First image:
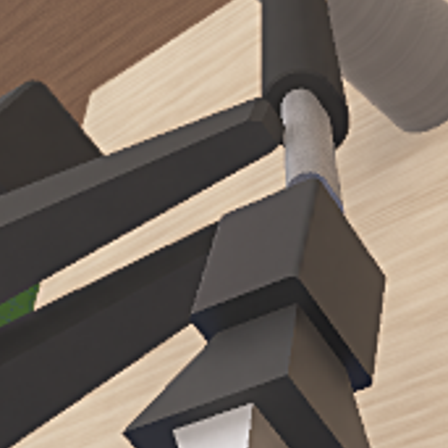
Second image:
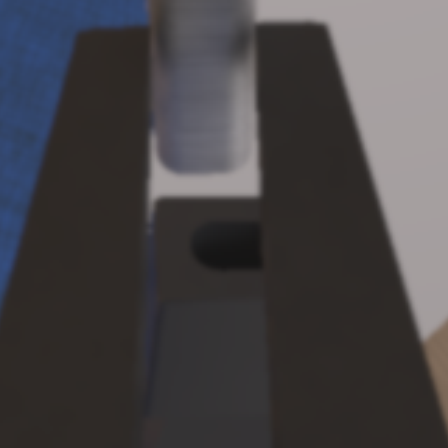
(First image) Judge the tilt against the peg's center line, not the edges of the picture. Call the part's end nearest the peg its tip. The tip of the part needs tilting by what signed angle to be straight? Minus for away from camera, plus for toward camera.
-14°

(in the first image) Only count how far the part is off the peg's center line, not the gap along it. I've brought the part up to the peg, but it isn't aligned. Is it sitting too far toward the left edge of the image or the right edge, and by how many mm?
The left edge, 2.1 mm

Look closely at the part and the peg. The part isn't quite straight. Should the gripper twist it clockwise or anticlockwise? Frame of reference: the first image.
anticlockwise

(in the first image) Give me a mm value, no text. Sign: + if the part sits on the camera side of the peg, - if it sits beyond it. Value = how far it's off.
3.1

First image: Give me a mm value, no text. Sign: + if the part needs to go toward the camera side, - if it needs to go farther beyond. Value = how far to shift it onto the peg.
-3.1

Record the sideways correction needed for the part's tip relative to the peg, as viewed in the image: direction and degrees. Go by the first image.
Left, 11°
